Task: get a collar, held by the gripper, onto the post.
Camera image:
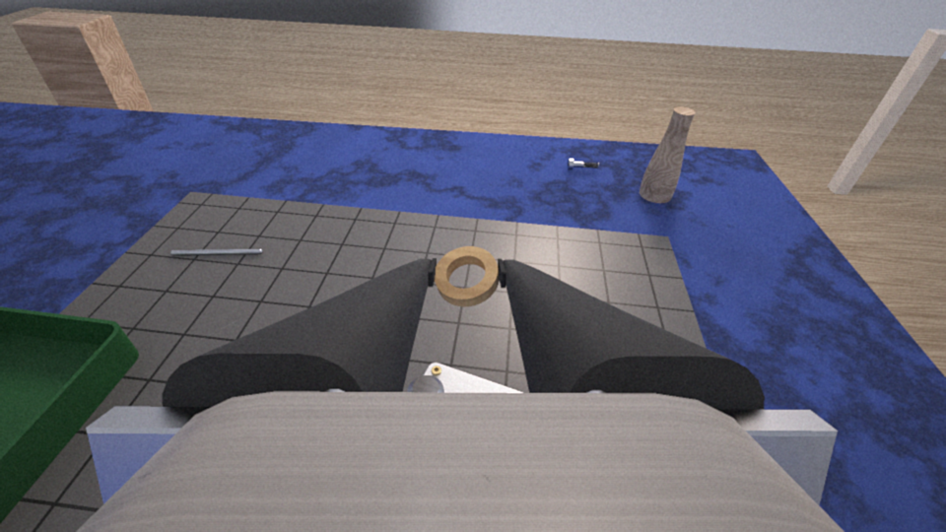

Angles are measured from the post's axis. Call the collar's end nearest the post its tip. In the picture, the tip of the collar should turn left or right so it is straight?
left

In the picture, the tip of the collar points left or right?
right

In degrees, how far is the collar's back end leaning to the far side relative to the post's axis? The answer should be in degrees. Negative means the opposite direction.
-11.8

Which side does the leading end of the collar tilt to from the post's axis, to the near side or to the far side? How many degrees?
11.8° to the far side

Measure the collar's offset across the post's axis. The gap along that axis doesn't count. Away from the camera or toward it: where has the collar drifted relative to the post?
Away from it

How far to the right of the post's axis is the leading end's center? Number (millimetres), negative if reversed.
+15.4

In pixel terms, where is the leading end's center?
(468, 280)

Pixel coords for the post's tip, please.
(425, 387)

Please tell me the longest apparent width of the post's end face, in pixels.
27

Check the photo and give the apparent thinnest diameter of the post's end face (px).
23

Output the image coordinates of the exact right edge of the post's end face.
(438, 387)

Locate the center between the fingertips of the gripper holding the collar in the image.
(467, 265)

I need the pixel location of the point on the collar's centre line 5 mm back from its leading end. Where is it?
(466, 272)

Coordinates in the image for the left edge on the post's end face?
(412, 387)

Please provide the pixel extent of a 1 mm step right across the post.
3.0

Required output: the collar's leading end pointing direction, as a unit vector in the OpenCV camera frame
[0.15, 0.58, 0.80]

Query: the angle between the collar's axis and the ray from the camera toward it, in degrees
35.6

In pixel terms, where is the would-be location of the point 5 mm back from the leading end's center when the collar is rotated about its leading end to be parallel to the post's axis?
(468, 270)

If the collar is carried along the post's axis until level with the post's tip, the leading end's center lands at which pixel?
(467, 296)

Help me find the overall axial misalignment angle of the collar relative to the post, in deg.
16.2
